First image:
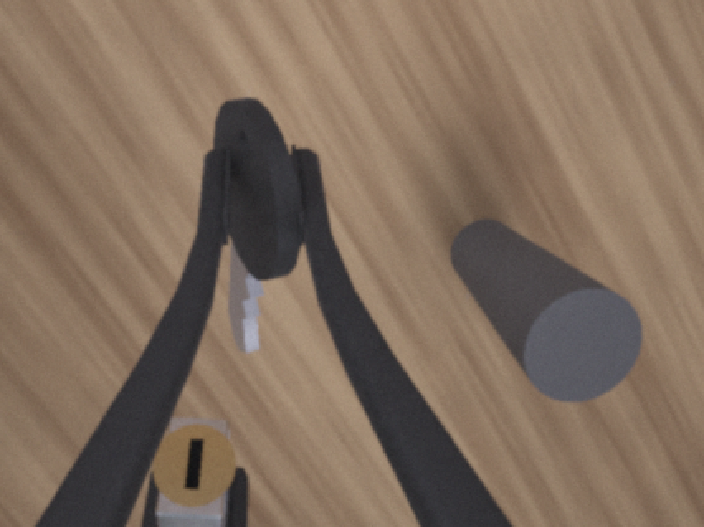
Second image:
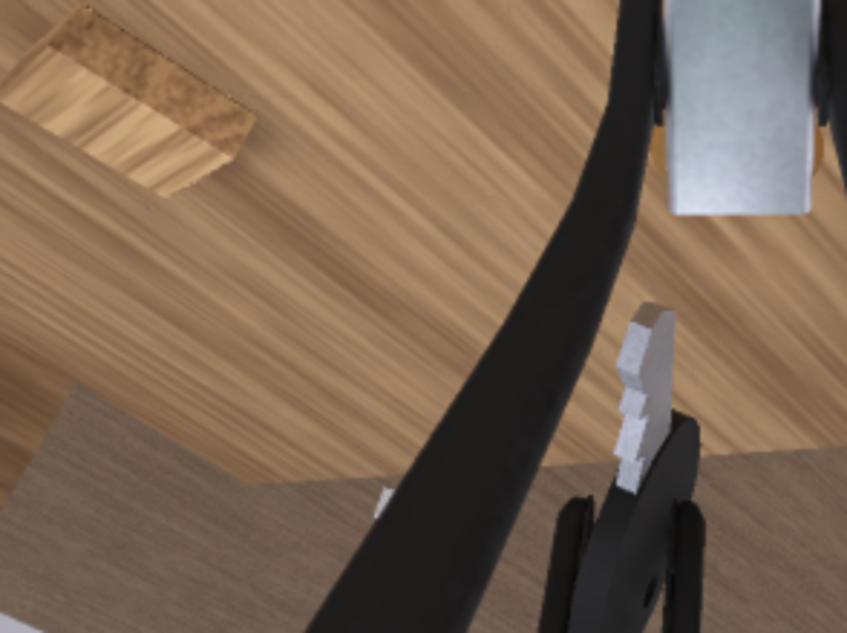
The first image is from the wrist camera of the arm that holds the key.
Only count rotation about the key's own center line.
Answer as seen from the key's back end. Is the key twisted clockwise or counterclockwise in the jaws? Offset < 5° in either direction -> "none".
Counterclockwise
